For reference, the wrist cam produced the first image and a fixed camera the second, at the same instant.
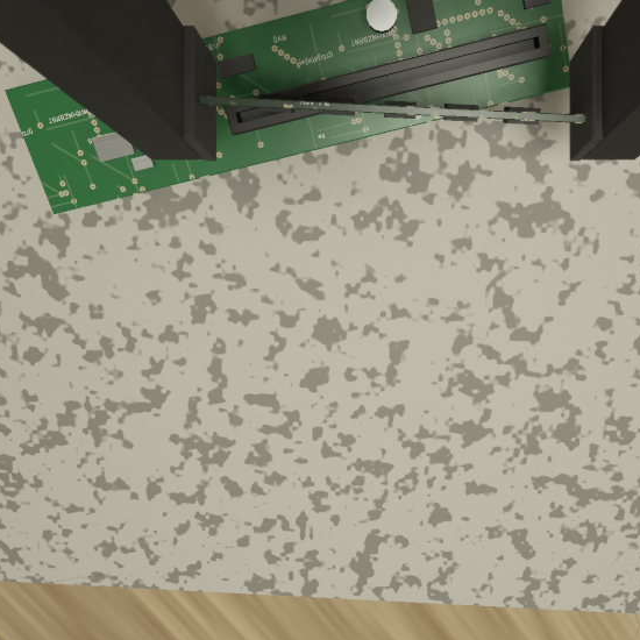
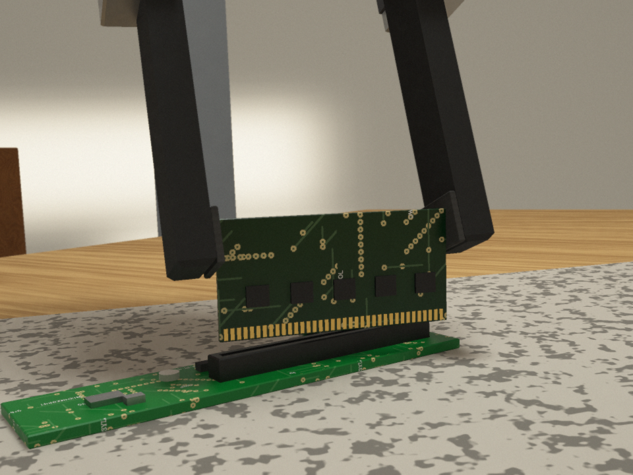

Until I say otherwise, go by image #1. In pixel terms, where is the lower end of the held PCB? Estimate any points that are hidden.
[390, 109]

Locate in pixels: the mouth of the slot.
[385, 80]

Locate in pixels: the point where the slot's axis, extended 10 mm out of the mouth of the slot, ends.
[385, 78]

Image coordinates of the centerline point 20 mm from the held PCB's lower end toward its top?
[392, 109]

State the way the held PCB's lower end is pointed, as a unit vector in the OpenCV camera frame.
[-0.02, -0.33, 0.94]

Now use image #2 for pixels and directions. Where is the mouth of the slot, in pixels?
[327, 334]

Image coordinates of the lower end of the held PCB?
[338, 330]

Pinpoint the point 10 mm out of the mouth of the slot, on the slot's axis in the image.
[326, 304]

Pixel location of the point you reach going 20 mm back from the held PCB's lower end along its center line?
[336, 267]

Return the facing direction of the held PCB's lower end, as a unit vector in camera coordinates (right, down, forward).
[0.03, 0.99, 0.10]

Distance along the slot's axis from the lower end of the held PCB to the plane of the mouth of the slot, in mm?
3 mm

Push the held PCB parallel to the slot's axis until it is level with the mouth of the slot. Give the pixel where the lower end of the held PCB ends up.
[338, 338]

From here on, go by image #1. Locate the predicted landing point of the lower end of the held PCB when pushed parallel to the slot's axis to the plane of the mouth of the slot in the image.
[390, 109]

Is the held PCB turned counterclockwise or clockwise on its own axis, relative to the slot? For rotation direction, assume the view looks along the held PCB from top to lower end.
Clockwise

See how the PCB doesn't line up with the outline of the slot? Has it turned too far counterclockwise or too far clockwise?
clockwise

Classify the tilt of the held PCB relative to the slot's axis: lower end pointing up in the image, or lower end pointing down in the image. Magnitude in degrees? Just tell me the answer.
0 deg

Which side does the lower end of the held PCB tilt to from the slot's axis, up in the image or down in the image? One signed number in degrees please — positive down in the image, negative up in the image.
0

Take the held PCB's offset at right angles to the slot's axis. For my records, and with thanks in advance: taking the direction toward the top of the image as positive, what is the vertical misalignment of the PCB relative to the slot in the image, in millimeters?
-7 mm

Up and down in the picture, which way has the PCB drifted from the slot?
Down

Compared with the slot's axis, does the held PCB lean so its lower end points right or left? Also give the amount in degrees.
1 deg left
